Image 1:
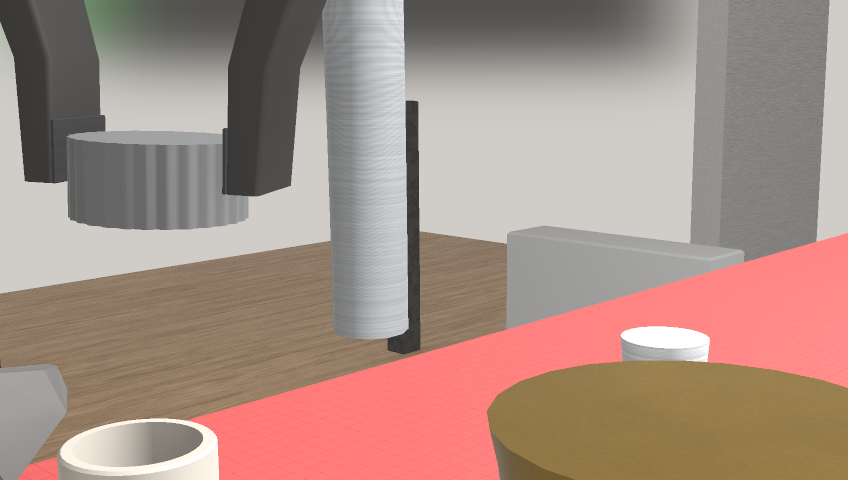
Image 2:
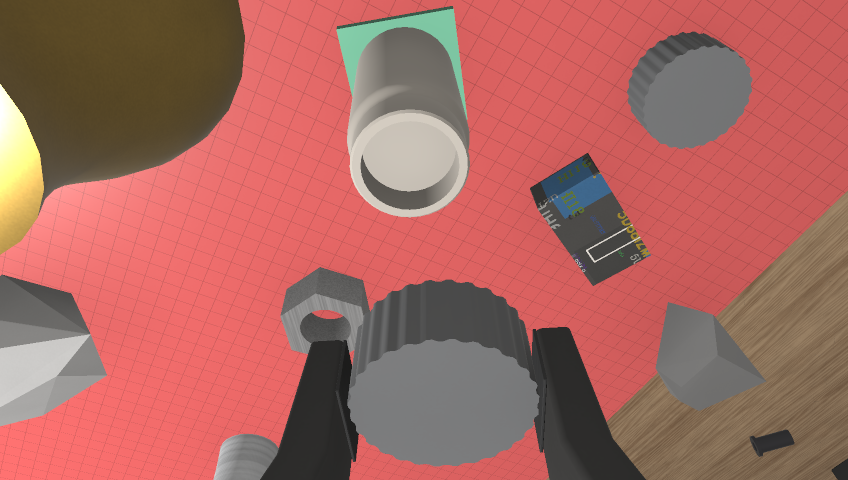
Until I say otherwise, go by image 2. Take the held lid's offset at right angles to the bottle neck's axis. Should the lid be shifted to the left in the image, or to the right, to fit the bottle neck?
It should be shifted to the left.

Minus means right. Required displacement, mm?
4 mm

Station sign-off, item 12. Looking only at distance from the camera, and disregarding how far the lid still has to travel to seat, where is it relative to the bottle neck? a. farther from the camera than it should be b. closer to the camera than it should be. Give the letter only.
a

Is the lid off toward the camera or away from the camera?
away from the camera

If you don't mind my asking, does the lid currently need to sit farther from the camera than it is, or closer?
closer

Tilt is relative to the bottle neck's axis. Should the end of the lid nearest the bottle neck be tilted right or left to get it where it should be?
left

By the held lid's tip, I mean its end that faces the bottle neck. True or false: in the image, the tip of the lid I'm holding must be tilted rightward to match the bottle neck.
False

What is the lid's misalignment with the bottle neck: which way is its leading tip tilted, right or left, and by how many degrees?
Right, 3 degrees
